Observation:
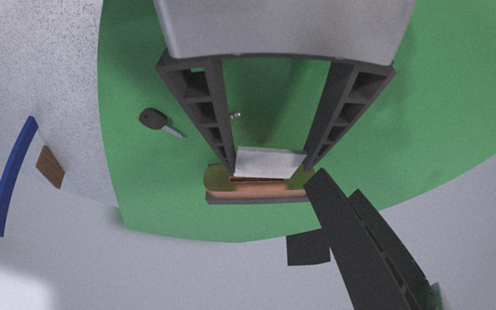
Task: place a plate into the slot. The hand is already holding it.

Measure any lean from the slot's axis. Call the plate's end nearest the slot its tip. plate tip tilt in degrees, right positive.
-7

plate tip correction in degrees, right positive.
7

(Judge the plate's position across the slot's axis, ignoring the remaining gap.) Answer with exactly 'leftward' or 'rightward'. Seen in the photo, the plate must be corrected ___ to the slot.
leftward
